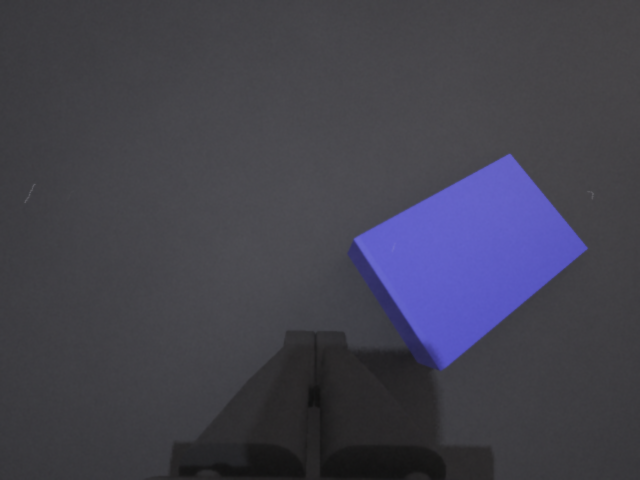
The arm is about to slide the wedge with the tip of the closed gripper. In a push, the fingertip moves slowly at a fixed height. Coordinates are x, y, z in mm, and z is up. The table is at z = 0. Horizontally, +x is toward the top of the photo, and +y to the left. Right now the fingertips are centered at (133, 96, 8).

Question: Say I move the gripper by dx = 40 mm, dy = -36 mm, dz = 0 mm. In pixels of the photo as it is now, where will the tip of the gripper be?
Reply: (414, 226)

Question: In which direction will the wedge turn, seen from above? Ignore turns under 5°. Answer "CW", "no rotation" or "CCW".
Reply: CW

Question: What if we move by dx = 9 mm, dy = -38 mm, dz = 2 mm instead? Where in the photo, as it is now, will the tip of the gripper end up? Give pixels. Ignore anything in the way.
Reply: (428, 311)

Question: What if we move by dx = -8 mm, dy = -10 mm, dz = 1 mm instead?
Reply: (344, 365)

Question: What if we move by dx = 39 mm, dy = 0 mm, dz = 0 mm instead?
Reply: (315, 228)

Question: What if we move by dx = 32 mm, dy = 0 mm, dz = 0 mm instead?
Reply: (315, 248)
